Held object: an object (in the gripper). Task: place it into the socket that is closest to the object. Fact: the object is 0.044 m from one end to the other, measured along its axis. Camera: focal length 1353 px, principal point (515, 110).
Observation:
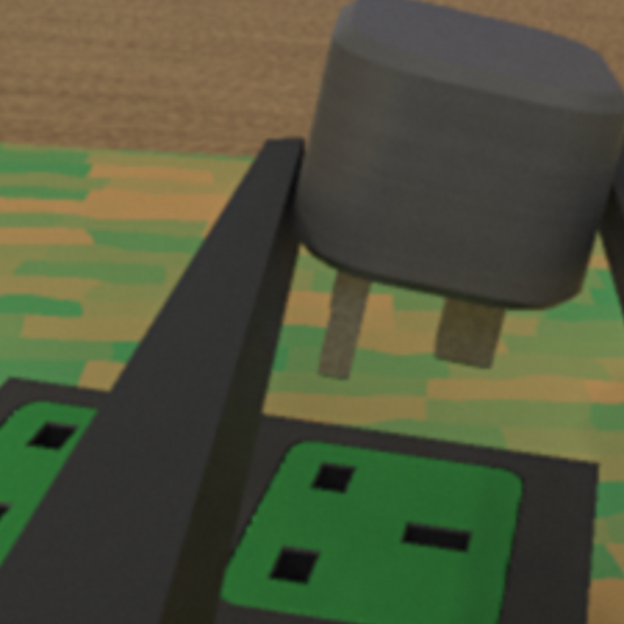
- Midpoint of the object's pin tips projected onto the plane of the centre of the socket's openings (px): (392, 509)
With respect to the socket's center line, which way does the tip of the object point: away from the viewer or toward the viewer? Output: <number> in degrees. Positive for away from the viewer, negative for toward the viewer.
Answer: -2.4
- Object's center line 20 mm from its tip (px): (441, 212)
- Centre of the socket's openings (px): (382, 528)
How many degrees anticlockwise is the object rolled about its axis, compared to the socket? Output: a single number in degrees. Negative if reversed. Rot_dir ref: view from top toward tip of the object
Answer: 9.2
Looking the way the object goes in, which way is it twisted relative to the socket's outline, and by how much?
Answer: Counterclockwise, 9.2°
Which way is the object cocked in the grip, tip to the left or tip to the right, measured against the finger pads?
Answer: Left
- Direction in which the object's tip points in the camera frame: [-0.24, 0.95, 0.21]
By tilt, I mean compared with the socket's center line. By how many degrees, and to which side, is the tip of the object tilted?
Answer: 8.0° to the left
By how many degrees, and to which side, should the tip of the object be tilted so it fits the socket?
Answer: 8.0° to the right
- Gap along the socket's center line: 24.8 mm
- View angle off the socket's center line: 57.1°
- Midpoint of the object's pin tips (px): (407, 348)
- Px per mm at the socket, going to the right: 7.3
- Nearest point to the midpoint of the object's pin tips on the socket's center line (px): (397, 364)
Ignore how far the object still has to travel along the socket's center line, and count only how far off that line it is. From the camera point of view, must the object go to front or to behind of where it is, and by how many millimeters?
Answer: To front, 4.9 mm
